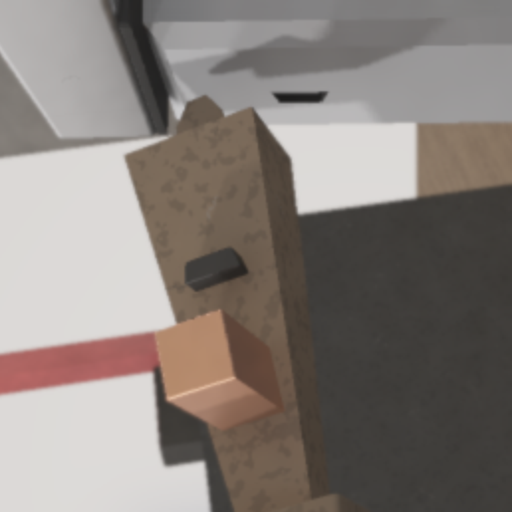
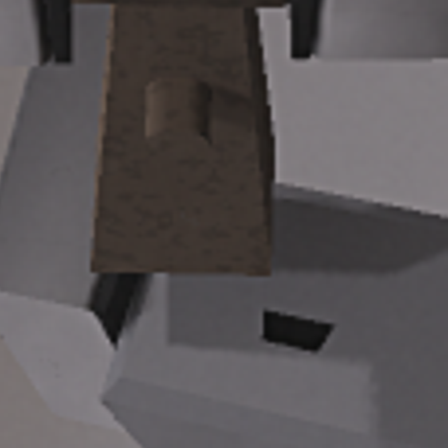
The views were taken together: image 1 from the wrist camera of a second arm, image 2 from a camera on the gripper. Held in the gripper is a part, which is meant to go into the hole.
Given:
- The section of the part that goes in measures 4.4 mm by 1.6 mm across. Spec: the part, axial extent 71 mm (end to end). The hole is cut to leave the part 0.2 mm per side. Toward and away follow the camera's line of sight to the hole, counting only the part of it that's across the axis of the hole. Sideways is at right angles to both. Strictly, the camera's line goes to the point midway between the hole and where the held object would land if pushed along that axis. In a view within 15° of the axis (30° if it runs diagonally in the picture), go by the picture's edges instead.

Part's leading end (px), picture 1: (198, 99)
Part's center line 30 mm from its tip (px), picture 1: (267, 429)
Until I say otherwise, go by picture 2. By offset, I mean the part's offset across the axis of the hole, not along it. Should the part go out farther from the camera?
No
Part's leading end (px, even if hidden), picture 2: (183, 243)
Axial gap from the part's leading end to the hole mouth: 1.9 mm
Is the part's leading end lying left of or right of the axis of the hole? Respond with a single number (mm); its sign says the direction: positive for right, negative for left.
-3.2
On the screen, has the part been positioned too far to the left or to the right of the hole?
It has been positioned too far to the left.
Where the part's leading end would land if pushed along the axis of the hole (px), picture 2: (190, 253)
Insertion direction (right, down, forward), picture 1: [-0.02, -0.99, 0.13]
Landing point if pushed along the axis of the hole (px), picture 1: (198, 79)
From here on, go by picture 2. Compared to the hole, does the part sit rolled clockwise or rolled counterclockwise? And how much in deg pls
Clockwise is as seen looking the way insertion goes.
Counterclockwise, 16°
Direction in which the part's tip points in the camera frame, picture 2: [0.03, 0.27, 0.96]
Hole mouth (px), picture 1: (300, 97)
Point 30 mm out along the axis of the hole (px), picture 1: (304, 431)
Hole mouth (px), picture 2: (294, 332)
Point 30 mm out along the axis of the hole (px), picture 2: (190, 146)
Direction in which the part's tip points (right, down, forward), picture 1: [-0.22, -0.95, 0.24]
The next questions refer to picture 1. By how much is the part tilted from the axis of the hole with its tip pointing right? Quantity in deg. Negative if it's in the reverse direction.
-11
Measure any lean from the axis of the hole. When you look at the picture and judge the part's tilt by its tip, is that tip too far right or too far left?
The tip is too far left.
